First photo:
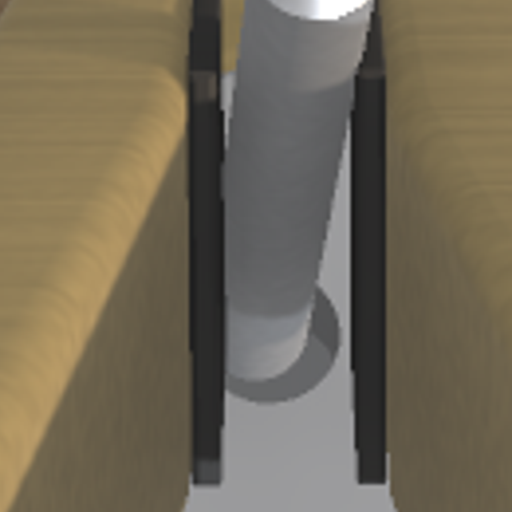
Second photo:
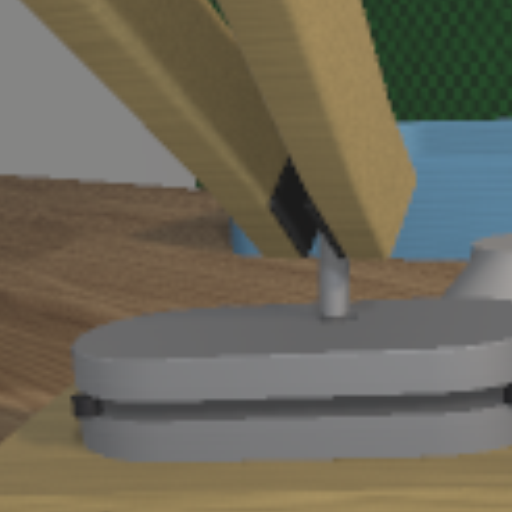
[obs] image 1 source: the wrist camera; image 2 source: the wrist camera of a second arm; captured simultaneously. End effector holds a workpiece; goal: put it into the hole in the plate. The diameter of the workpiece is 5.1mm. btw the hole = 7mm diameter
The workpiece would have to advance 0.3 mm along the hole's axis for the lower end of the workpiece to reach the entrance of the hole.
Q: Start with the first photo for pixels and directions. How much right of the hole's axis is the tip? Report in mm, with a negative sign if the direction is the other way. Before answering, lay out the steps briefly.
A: Tip at [253, 335], hole at [268, 335]
Gap along the axis ≈ 0.3 mm
Pushed straight in, it lands at [253, 337]
Its miss has a component of 15.2 px left
Scale that way ≈ 20.44 px/mm
Offset = 15.2 / 20.44 = 0.7 mm
Answer: -0.7
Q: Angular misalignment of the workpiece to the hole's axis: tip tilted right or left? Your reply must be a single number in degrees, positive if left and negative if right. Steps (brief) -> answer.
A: Tip at [253, 335]
30 mm back along its center line: [296, 76]
If it were straight, that would be at [245, 73]
The difference has a component of 50.2 px right
At about 23.87 px/mm, that's 50.2 / 23.87 = 2.1 mm
Its rear end leans asin(2.1 / 30) = 4° that way, so its tip points left
Answer: 4
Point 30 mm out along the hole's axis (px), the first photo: [263, 73]
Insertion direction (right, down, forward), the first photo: [0.00, 0.51, 0.86]
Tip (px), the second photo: [334, 316]
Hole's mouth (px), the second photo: [338, 317]
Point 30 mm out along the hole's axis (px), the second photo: [325, 143]
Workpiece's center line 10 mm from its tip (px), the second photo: [333, 259]
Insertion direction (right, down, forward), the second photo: [0.07, 0.95, 0.29]
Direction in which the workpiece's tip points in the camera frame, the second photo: [0.01, 0.94, 0.33]
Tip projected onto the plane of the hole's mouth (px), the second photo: [334, 317]
